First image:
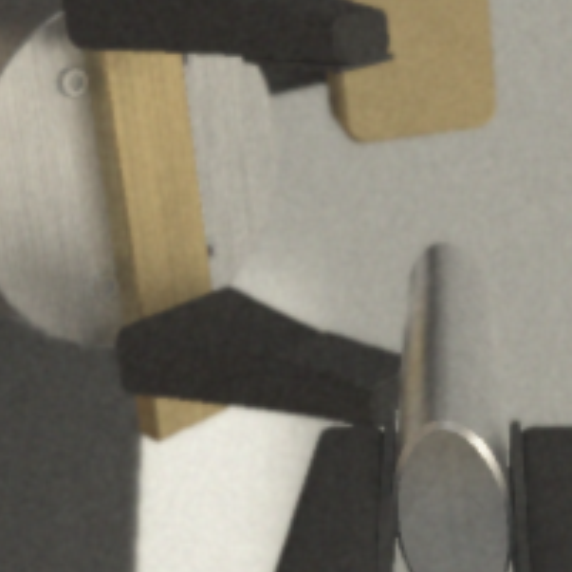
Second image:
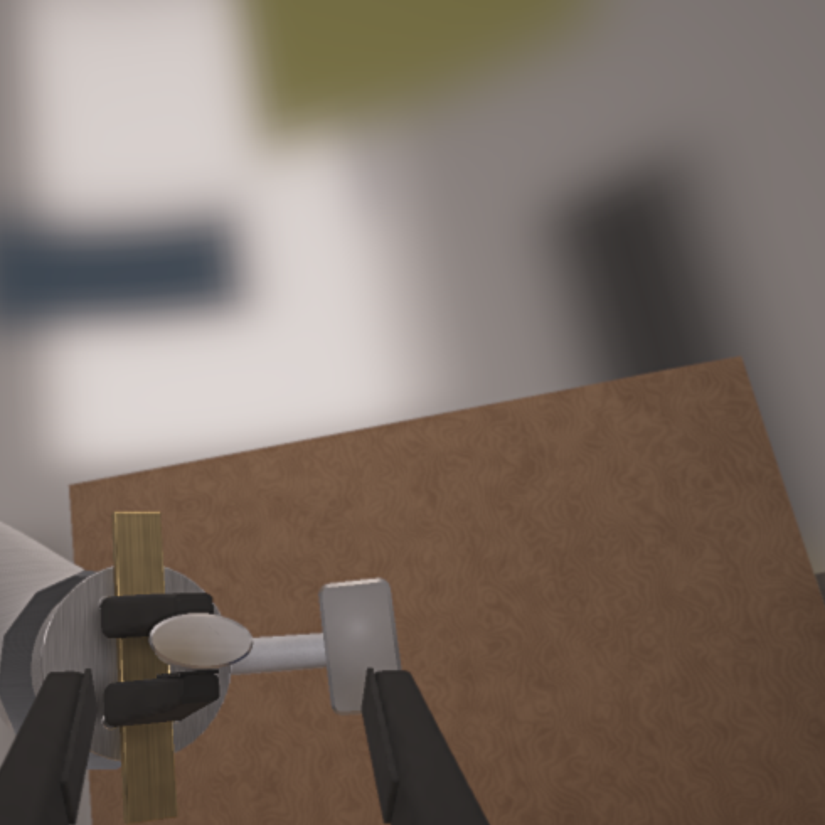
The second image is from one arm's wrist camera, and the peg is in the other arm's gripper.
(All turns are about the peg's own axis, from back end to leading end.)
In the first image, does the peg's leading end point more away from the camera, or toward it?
away

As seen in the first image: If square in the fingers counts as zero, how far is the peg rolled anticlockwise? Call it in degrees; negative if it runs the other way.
7

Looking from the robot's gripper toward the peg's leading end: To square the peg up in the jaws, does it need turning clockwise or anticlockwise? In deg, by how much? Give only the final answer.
clockwise, 7 deg

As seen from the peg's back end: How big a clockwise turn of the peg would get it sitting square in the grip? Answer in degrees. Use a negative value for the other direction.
7

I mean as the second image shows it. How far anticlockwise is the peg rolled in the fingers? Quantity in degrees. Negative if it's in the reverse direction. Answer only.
-7
